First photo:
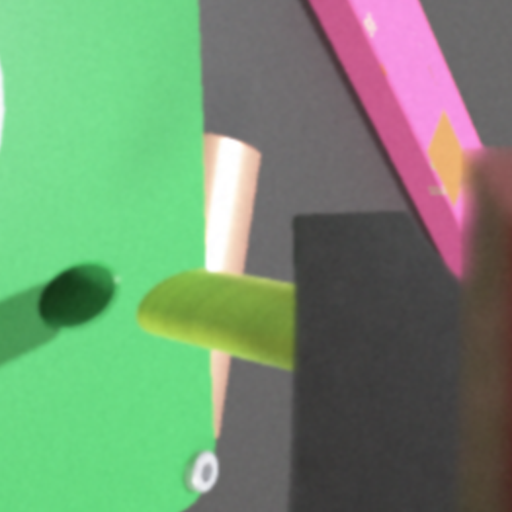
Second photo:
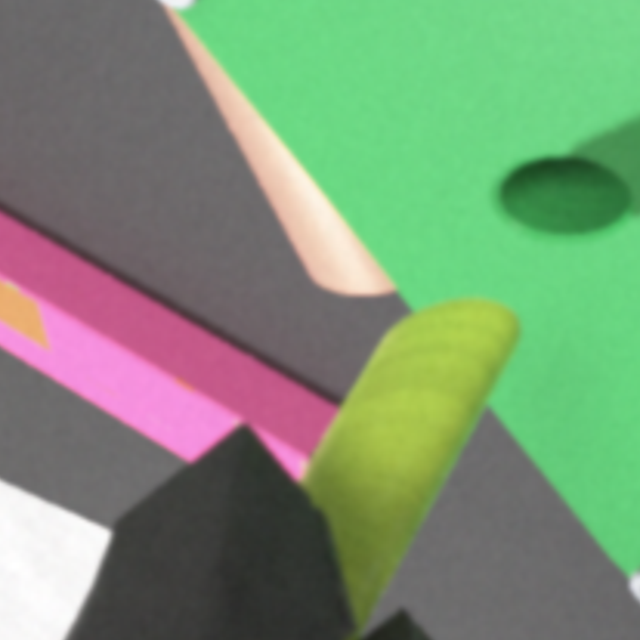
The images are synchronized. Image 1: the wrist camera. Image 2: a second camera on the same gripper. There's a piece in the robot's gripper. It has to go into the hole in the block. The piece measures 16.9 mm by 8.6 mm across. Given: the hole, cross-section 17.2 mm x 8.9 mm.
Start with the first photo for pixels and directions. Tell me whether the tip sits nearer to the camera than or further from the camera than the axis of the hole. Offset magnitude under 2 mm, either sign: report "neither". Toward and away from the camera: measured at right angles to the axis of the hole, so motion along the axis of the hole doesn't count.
neither
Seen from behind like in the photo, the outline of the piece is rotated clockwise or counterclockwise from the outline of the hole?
counterclockwise
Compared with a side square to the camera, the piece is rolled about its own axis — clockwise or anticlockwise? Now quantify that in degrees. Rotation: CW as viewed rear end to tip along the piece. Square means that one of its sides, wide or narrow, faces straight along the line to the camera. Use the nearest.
24 degrees anticlockwise
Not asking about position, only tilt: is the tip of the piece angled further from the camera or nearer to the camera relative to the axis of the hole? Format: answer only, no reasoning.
further
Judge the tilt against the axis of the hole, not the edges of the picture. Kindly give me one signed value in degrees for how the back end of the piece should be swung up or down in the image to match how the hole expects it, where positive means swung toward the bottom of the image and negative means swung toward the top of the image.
-4°
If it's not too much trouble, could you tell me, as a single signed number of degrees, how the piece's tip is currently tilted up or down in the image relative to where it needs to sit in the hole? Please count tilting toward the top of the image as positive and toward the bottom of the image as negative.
+4°
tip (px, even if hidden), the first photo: x=184, y=301
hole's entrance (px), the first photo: x=81, y=295
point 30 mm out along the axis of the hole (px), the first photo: x=255, y=316
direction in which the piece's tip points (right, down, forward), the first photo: [-0.65, -0.12, 0.75]
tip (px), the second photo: x=448, y=343
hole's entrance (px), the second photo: x=559, y=200
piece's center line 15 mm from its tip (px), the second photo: x=383, y=457
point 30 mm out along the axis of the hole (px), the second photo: x=366, y=429
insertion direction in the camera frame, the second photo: [0.62, -0.71, 0.34]
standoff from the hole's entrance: 18.2 mm
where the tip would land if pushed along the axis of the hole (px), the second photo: x=562, y=208
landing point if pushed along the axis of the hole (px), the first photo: x=82, y=289
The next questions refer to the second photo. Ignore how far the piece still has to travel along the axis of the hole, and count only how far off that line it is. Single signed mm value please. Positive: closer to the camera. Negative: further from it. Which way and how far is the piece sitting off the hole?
-0.7
